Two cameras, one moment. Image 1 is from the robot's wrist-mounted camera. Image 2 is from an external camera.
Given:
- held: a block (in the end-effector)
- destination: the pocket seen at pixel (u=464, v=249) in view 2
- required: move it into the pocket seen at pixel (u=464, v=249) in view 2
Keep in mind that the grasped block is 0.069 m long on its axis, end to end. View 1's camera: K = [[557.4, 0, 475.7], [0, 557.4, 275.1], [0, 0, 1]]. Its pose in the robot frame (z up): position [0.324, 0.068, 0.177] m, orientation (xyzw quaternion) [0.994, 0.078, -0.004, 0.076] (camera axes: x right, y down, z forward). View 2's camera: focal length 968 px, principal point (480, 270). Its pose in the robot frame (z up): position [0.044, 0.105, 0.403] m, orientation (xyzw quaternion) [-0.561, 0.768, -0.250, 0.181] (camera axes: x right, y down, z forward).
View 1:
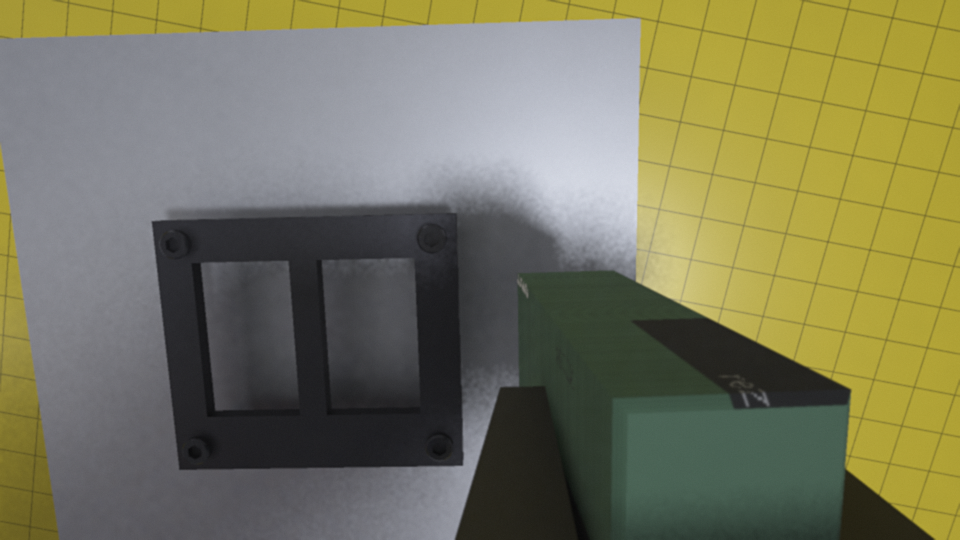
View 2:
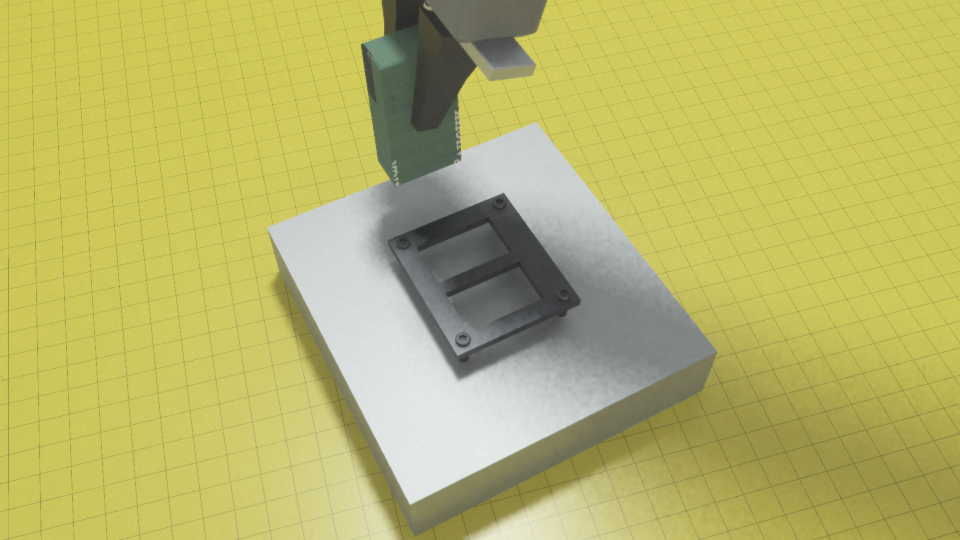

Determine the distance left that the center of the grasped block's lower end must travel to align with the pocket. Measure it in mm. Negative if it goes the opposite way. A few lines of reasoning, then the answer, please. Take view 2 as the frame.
Leading end at (419, 162), pocket at (464, 249)
Gap along the axis ≈ 16.5 mm
Pushed straight in, it lands at (421, 185)
Its miss has a component of 39.7 px left
Scale that way ≈ 2.13 px/mm
Offset = 39.7 / 2.13 = 18.6 mm
Answer: -18.6
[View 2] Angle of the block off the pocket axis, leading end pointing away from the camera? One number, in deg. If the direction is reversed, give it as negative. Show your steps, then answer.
Leading end at (419, 162)
50 mm back along its center line: (411, 78)
If it were straight, that would be at (414, 82)
The difference has a component of 4.2 px away from the camera
At about 1.62 px/mm, that's 4.2 / 1.62 = 2.6 mm
Its tail end leans asin(2.6 / 50) = 3° that way, so its leading end points towards the camera
Answer: -3
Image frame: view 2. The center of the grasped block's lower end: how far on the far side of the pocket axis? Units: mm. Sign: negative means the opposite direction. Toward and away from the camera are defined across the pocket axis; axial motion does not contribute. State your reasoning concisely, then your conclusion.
View 2: leading end at (419, 162), pocket at (464, 249)
View 1: leading end at (564, 353), pocket at (369, 338)
Let g be the gap along the axis, d the offset away from view 2's camera, and s the offset to the right in view 2
s ≈ -18.7 mm
In view 2 it looks 41.0 mm out along the axis: 0.61 g + 0.8 d + 0.03 s = 41.0
In view 1 it looks 33.2 mm across the axis (right is positive): 0.96 d + 0.27 s = 33.2
Solving: g = 15.9 mm, d = 39.8 mm
Answer: 39.8
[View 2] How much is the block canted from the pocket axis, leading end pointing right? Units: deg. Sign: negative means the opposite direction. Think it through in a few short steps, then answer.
Leading end at (419, 162)
50 mm back along its center line: (411, 78)
If it were straight, that would be at (414, 82)
The difference has a component of 2.7 px left
At about 2.34 px/mm, that's 2.7 / 2.34 = 1.2 mm
Its tail end leans asin(1.2 / 50) = 1° that way, so its leading end points right
Answer: 1
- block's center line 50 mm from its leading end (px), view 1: (648, 476)
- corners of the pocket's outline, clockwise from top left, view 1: (316, 260), (414, 258), (420, 413), (326, 415)
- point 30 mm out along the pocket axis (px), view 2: (463, 207)
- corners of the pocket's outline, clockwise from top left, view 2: (416, 246), (488, 216), (512, 251), (438, 282)
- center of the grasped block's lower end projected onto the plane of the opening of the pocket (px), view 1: (555, 333)
